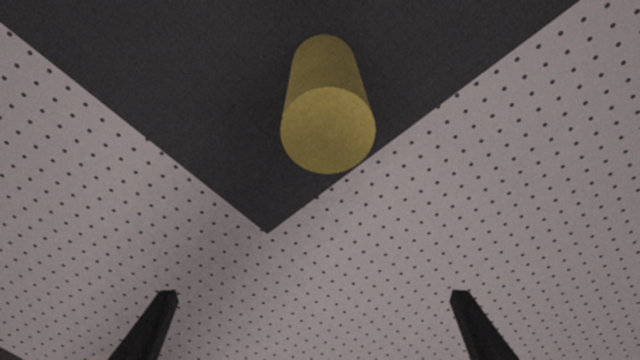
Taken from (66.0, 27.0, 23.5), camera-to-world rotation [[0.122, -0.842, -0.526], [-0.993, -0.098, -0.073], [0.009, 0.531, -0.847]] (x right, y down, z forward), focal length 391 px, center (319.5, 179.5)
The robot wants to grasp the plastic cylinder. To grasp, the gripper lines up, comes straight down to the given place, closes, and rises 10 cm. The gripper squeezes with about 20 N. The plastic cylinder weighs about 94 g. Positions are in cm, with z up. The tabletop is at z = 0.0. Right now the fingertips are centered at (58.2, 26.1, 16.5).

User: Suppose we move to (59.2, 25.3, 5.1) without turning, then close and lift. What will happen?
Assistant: It's held firmly, and lifts cleanly.

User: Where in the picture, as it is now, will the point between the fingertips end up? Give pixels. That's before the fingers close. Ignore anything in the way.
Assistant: (334, 101)

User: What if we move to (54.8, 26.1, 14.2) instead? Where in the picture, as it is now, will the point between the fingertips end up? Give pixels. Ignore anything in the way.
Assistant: (303, 310)

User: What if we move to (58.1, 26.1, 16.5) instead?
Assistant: (314, 297)

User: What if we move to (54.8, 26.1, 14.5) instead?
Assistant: (304, 316)

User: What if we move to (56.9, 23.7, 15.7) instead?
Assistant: (388, 311)

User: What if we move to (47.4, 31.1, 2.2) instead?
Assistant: (227, 236)

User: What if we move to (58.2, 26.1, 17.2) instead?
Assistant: (314, 315)

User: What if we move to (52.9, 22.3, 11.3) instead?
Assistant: (385, 291)
